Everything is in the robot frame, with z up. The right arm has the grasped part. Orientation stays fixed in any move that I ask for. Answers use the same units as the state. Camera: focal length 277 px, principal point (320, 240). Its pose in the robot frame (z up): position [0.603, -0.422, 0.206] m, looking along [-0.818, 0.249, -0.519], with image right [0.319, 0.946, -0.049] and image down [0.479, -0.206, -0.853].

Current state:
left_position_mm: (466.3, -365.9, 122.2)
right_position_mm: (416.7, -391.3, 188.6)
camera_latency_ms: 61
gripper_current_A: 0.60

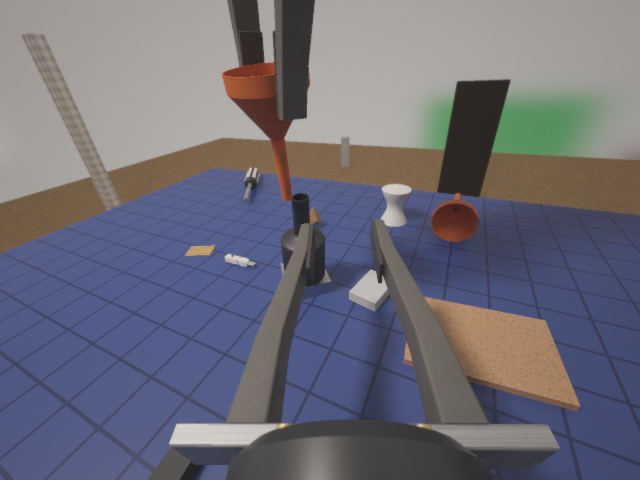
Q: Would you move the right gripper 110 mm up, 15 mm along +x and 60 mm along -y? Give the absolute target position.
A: (431.7, -451.3, 298.6)
